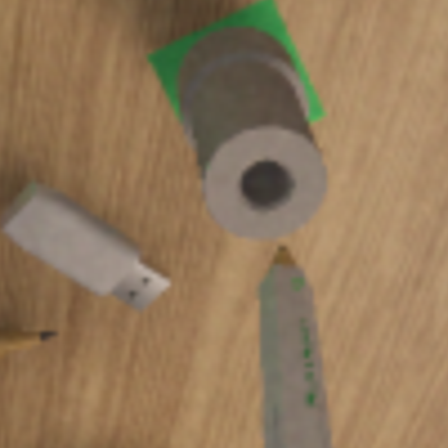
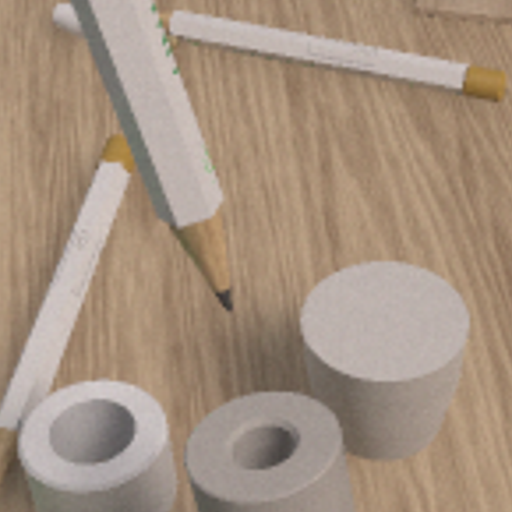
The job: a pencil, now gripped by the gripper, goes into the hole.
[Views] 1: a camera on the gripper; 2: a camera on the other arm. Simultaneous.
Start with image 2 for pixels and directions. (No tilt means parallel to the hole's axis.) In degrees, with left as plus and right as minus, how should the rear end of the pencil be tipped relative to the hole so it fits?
-5.8°

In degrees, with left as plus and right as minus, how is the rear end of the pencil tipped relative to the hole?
+5.8°
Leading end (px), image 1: (282, 245)
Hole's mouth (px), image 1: (265, 184)
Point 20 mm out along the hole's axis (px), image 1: (278, 230)
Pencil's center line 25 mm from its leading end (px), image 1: (287, 310)
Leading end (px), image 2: (230, 310)
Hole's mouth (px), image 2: (262, 442)
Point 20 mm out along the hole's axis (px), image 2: (237, 342)
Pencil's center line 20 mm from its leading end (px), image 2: (183, 188)
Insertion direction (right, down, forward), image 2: [0.05, 0.74, 0.67]
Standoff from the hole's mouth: 2.6 cm
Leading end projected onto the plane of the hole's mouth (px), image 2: (262, 442)
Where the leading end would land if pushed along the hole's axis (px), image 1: (265, 184)

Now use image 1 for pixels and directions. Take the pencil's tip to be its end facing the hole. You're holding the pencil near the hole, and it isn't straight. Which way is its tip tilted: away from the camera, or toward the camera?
away

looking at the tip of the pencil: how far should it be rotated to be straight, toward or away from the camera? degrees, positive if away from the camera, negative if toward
-4.5°

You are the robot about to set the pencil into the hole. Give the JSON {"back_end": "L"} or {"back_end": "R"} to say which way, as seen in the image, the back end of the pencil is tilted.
{"back_end": "L"}
